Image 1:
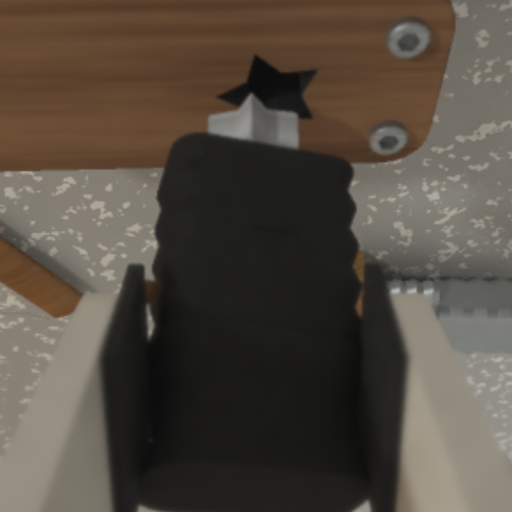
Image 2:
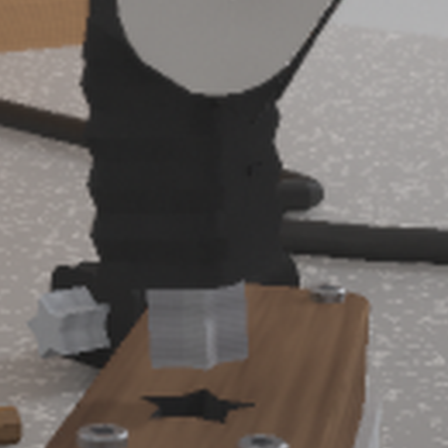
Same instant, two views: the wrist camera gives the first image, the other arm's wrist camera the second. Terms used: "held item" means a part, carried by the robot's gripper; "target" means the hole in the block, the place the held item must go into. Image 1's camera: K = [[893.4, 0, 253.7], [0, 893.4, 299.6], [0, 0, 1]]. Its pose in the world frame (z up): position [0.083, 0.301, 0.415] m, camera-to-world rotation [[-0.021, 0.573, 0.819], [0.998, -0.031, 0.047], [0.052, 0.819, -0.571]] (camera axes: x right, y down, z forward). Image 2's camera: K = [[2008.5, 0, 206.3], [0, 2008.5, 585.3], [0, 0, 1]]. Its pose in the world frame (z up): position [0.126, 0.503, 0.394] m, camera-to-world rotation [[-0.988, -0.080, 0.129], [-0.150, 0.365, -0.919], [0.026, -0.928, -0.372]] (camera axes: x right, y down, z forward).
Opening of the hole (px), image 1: (270, 96)
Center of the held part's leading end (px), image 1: (253, 123)
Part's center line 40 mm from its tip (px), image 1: (253, 453)
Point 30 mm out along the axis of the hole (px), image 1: (290, 305)
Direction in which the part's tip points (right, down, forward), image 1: [0.00, -0.87, 0.50]
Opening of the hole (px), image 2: (195, 406)
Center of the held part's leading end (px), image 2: (196, 360)
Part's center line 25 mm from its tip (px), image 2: (183, 109)
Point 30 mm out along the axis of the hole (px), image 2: (202, 106)
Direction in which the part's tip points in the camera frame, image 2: [0.05, 0.95, 0.31]
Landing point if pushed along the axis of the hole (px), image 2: (195, 399)
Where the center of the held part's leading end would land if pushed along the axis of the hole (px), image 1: (251, 98)
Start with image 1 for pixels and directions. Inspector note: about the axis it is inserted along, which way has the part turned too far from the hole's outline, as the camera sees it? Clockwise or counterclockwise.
clockwise
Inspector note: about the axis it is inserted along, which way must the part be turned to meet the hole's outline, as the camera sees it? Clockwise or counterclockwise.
counterclockwise
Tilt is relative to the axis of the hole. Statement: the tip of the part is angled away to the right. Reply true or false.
true
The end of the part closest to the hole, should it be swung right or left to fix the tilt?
It should be swung left.
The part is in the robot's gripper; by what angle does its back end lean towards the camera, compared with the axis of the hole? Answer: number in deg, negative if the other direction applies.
-5
